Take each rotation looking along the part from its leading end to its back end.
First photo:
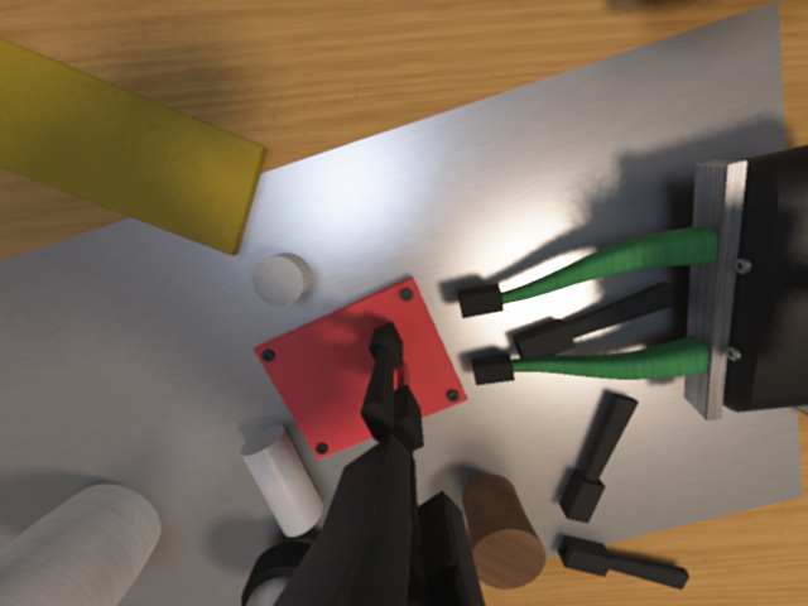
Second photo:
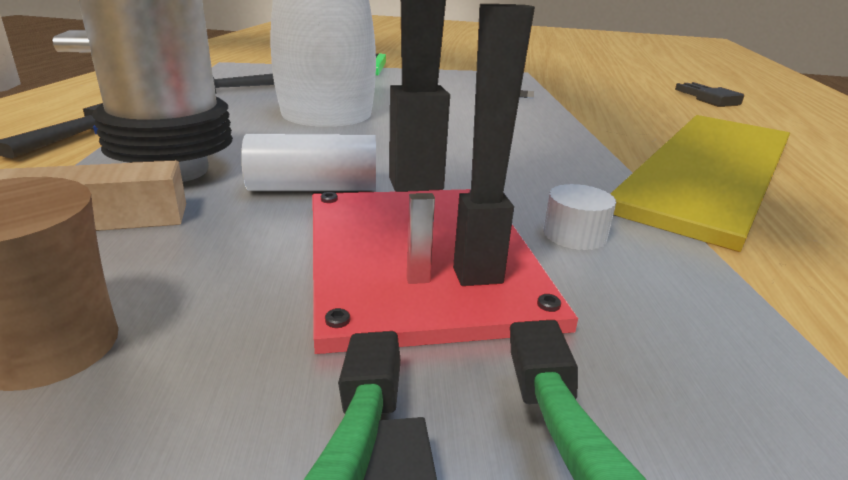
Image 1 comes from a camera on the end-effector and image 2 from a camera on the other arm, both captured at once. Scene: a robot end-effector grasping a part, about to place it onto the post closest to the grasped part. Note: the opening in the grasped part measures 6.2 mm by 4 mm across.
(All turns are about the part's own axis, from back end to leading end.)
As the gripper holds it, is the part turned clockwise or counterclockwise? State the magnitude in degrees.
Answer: counterclockwise, 12°
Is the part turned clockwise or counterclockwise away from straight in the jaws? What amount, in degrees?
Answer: counterclockwise, 12°
